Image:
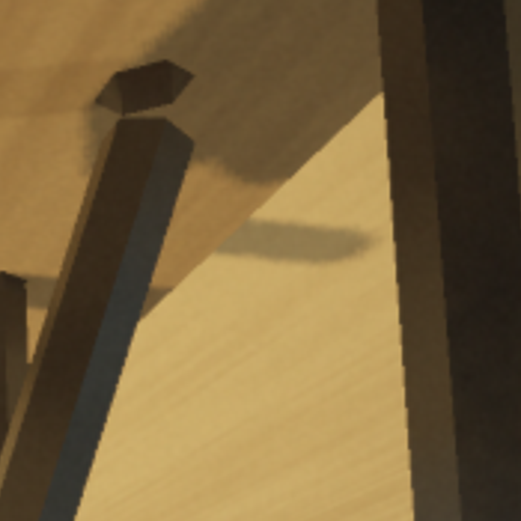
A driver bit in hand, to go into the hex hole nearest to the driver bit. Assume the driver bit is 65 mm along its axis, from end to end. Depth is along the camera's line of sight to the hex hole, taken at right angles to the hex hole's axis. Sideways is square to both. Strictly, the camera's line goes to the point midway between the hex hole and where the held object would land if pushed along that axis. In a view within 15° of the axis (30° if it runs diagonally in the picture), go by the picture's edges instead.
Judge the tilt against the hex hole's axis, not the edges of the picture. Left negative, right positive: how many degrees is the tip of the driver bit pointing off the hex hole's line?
19°

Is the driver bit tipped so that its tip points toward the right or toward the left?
Its tip points toward the right.

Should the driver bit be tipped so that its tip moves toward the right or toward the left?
Its tip should move toward the left.

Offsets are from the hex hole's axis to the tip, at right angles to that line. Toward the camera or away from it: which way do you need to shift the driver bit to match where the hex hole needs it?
Away

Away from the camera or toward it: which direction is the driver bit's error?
Toward the camera.

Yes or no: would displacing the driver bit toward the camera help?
No
